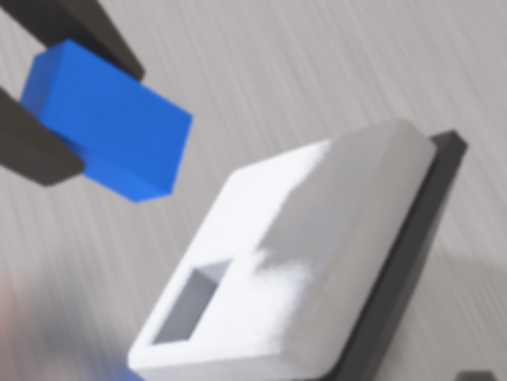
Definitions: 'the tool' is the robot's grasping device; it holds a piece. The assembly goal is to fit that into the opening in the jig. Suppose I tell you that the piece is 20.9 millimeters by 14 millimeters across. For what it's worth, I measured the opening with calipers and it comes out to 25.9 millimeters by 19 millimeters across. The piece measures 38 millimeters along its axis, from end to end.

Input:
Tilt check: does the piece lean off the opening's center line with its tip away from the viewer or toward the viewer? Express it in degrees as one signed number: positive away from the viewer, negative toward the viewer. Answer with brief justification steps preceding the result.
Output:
If it were straight, the piece would be seen about 72° from end-on
It's seen about 60° from end-on
Its back end leans 72 - 60 = 12° toward the viewer, so its tip points away from the viewer
=> 12

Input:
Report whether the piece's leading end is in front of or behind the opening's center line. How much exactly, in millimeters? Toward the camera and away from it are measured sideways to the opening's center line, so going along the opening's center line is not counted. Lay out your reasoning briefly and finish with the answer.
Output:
Tip at (166, 161), opening at (190, 299)
Gap along the axis ≈ 31.6 mm
Pushed straight in, it lands at (256, 242)
Its miss has a component of 11.3 px toward the viewer
Scale that way ≈ 1.62 px/mm
Offset = 11.3 / 1.62 = 7.0 mm
=> in front, 7.0 mm

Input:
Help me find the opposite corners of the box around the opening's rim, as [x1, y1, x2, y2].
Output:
[147, 254, 234, 344]

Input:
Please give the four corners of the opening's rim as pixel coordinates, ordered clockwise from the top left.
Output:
(192, 264), (234, 254), (189, 338), (147, 344)

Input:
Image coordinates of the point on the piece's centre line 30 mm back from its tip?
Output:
(65, 103)

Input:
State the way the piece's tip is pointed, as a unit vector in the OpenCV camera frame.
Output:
[0.76, 0.39, 0.52]

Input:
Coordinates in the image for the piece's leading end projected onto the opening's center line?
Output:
(100, 222)

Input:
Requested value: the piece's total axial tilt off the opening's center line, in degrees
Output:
16°
